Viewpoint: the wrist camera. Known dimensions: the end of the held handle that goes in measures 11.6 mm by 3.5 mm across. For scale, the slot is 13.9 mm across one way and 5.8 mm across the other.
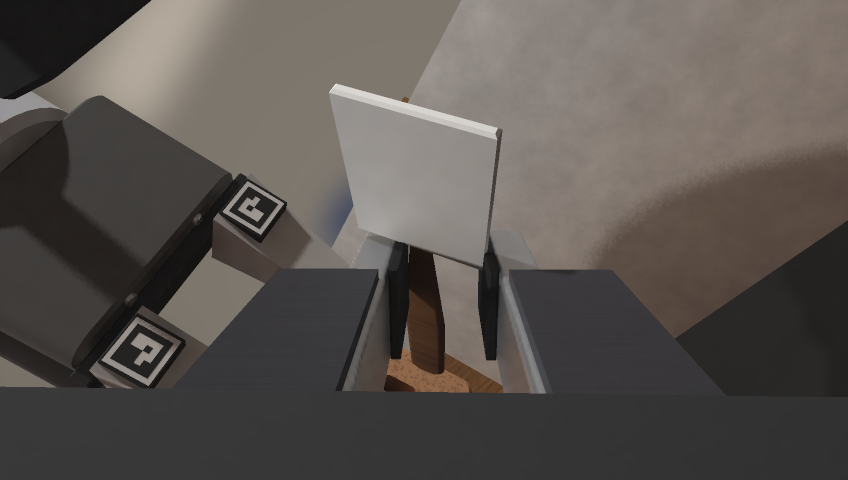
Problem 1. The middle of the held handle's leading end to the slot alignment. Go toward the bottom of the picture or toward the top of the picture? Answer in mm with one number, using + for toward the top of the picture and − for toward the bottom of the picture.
-4.2
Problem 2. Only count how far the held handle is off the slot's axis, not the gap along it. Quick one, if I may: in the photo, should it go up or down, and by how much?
Down, 4.2 mm
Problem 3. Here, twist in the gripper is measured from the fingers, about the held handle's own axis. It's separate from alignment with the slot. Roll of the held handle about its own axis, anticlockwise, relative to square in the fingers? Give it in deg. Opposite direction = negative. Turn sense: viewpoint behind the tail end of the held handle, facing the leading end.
-22
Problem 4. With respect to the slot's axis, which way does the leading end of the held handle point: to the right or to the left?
right
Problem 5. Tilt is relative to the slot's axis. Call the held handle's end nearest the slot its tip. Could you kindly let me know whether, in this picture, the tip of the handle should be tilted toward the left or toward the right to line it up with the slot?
The tip should be tilted toward the left.
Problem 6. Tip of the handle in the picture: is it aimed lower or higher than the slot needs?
lower
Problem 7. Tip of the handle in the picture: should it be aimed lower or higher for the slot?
higher
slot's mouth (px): (398, 388)
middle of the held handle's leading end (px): (428, 368)
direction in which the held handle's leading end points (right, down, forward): [0.03, 0.57, 0.82]
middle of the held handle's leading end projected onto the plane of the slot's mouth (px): (420, 377)
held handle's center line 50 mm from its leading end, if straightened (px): (470, 318)
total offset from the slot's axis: 9.2 mm
